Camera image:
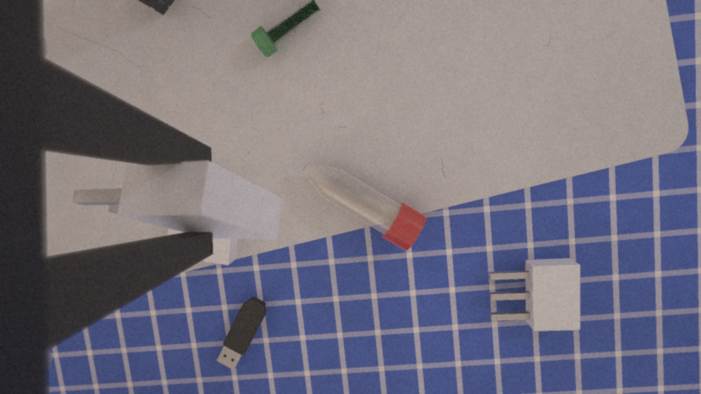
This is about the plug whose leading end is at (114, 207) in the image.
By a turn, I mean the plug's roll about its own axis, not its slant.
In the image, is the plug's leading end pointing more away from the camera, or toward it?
Away
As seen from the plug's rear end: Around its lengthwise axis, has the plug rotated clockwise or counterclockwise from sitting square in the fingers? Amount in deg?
14 deg clockwise
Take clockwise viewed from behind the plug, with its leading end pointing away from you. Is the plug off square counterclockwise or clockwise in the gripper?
Clockwise
